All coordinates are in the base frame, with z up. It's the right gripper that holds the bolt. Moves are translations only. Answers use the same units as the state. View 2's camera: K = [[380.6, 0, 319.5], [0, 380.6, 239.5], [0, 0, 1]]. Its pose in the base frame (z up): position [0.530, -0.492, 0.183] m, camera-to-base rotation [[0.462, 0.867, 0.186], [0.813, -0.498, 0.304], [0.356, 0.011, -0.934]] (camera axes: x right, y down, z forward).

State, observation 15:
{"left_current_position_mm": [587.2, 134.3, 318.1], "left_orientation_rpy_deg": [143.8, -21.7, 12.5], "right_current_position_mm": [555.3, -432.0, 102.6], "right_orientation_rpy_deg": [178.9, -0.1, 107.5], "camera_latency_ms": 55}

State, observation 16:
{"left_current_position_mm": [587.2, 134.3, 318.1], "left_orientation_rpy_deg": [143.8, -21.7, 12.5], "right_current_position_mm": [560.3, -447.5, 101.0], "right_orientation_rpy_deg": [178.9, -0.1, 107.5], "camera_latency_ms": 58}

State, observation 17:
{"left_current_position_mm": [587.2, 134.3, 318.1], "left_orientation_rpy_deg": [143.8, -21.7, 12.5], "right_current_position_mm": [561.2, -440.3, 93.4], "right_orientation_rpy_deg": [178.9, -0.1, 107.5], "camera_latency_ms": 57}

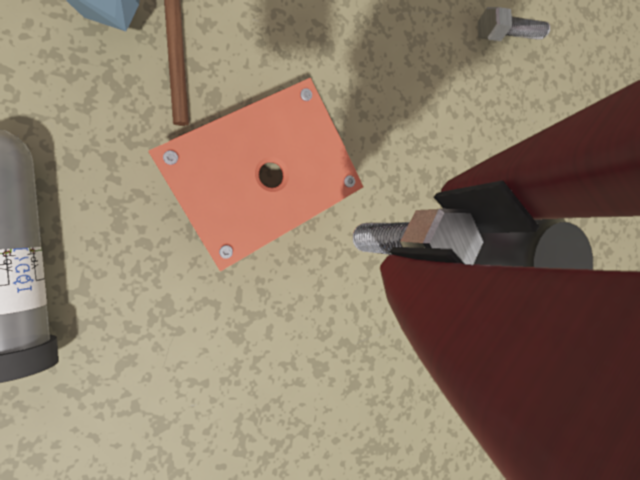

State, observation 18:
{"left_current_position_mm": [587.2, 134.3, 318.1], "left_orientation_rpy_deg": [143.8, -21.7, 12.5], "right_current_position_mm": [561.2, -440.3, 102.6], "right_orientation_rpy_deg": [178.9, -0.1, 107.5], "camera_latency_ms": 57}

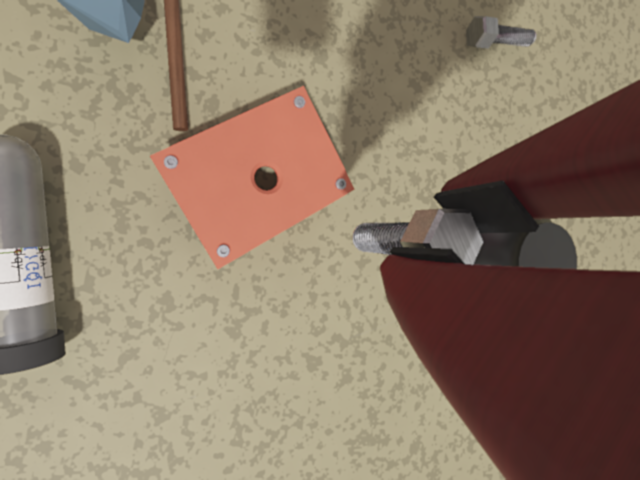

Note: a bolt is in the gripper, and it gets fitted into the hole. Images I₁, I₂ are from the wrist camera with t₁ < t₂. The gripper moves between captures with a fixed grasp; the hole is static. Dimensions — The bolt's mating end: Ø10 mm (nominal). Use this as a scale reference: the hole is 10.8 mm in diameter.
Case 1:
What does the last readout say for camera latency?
57 ms

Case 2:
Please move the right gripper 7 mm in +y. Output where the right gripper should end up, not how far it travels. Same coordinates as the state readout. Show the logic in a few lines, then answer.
Now at [561.2, -440.3, 102.6]
Move by [0.0, 7.0, 0.0]
x: 561.2 + 0.0 = 561.2
y: -440.3 + 7.0 = -433.3
z: 102.6 + 0.0 = 102.6
=> [561.2, -433.3, 102.6]

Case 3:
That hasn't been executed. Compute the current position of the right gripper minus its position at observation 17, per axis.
[0.0, 0.0, 9.2]
